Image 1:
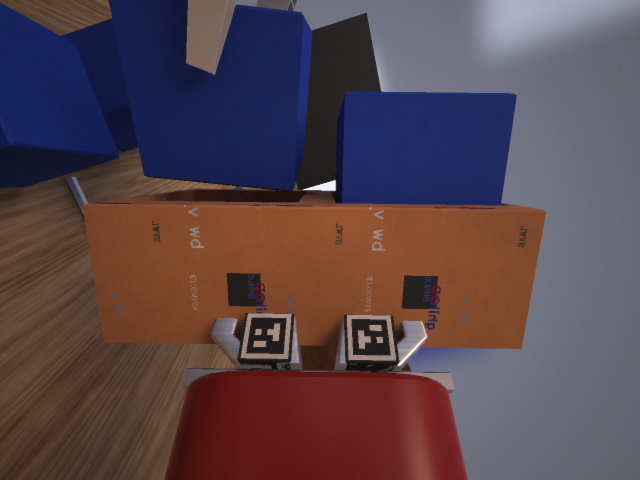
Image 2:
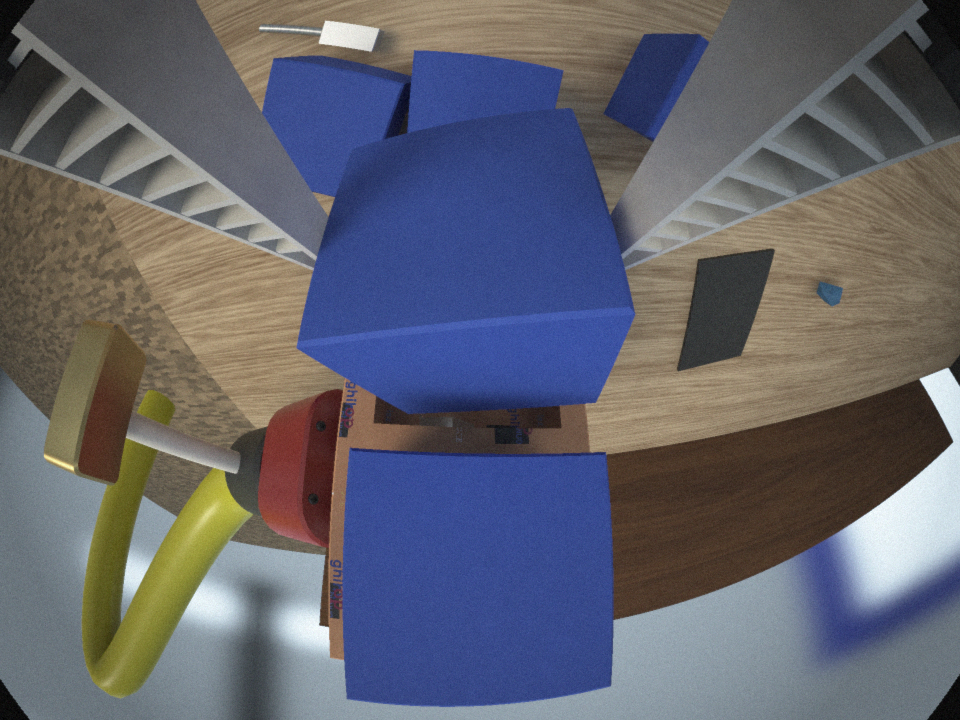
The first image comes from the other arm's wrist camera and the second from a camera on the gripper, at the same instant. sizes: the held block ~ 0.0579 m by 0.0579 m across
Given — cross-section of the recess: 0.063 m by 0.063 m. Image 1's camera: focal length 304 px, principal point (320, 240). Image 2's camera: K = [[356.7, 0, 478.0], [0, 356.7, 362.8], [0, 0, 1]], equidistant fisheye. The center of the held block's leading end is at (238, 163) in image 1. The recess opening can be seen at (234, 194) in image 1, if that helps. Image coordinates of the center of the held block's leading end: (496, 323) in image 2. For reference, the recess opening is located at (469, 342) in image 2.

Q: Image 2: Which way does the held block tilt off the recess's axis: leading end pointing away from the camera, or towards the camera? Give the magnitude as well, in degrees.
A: 9 deg away
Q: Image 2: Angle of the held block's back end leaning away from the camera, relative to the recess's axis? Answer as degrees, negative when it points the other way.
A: -9
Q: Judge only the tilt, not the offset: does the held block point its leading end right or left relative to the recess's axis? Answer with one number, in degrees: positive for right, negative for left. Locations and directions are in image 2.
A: 16
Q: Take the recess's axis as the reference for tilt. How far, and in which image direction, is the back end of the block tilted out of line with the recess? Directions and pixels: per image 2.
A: 16° to the left
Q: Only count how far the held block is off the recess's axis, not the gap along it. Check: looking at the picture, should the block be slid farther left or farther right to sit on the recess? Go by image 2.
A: Farther left
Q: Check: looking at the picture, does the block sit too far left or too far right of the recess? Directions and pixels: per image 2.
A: Too far right
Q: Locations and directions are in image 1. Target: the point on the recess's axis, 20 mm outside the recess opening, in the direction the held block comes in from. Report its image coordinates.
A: (232, 149)
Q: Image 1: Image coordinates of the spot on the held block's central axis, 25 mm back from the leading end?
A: (236, 106)
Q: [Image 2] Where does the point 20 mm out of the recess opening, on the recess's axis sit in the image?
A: (475, 311)
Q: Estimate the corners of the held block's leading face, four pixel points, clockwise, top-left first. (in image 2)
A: (421, 265), (570, 247), (592, 401), (411, 411)
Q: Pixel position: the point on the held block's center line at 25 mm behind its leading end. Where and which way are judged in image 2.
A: (482, 282)
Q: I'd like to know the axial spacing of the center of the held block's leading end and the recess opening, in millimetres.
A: 14.0
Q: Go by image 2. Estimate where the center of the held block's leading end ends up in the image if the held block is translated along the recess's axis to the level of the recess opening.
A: (491, 343)
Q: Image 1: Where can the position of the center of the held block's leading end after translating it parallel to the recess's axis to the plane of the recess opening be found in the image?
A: (239, 193)
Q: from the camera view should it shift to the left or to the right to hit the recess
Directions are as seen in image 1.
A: to the left
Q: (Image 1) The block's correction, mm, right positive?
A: -2.2 mm
